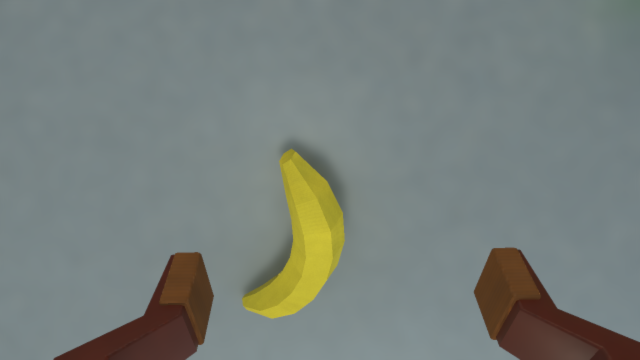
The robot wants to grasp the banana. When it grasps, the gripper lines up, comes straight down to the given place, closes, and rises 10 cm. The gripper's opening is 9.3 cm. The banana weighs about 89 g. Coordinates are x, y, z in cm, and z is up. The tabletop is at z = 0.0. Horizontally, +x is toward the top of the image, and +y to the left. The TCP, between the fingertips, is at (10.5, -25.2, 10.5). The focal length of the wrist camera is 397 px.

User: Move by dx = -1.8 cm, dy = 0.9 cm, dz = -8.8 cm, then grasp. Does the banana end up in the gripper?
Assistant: No

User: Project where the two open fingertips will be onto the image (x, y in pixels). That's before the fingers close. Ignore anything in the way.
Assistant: (229, 159) and (402, 157)

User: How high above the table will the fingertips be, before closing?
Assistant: 1.7 cm

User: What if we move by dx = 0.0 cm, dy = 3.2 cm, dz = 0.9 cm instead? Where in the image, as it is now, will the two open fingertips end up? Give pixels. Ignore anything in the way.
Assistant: (103, 300) and (393, 295)

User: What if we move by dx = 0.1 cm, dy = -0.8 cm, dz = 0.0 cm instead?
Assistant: (230, 273) and (503, 269)

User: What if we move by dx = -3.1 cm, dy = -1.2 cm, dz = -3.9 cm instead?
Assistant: (263, 245) and (462, 242)

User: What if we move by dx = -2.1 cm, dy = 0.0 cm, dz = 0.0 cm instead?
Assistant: (218, 309) and (466, 305)

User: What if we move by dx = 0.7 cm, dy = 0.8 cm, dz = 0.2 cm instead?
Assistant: (179, 268) and (466, 264)

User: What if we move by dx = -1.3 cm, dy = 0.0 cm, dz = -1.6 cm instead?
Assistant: (222, 262) and (459, 258)

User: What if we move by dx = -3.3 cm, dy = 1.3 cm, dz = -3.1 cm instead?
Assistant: (207, 262) and (412, 259)

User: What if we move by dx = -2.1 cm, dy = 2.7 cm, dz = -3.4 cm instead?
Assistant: (171, 241) and (383, 238)
